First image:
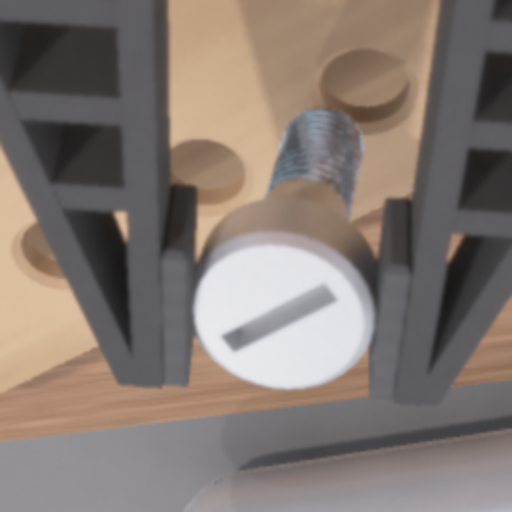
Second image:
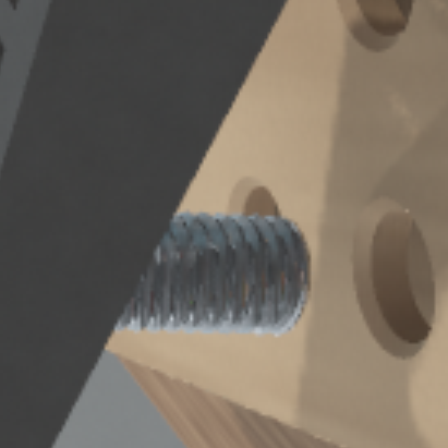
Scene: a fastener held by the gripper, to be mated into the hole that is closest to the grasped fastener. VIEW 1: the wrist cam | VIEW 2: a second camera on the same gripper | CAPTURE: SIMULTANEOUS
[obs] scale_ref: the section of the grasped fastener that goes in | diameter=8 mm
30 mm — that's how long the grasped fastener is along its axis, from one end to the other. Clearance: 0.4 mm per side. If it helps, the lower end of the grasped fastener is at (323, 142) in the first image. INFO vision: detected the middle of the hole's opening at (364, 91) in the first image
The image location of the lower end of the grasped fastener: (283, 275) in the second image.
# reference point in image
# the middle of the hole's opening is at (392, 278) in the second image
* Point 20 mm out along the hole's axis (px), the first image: (357, 226)
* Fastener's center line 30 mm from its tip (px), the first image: (278, 317)
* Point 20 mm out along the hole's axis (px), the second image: (104, 325)
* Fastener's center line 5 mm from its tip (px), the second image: (215, 273)
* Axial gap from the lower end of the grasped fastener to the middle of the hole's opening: 5.7 mm
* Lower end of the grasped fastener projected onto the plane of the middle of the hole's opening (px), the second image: (360, 263)
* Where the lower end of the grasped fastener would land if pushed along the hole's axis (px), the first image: (326, 106)
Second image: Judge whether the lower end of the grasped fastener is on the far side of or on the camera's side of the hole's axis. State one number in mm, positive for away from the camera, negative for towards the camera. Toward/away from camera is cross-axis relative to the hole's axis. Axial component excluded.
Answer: +3.9
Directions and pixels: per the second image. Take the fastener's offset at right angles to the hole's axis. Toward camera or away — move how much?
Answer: 3.9 mm toward the camera.
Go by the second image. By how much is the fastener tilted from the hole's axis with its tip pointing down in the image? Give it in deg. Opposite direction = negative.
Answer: +10
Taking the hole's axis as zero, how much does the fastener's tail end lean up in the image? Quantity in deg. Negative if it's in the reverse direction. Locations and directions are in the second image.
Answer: +10
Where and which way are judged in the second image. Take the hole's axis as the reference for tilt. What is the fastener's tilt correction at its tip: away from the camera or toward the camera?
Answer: The tip needs 4° toward the camera.
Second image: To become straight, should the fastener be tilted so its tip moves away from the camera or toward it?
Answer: It should be tilted so its tip moves toward the camera.
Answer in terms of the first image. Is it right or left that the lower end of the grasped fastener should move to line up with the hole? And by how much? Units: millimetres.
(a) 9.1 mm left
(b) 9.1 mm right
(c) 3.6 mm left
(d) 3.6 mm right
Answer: d
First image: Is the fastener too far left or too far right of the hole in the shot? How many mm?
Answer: Left, 3.6 mm
